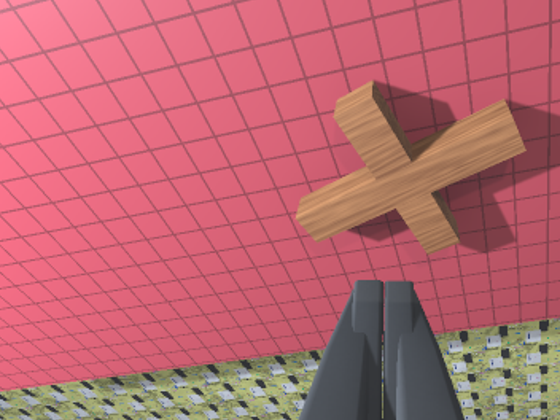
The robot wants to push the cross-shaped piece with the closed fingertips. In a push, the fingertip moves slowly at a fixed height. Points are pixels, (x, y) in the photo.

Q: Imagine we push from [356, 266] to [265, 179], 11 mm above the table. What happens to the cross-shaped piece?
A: It slides, and turns clockwise by about 30° (seen from above).
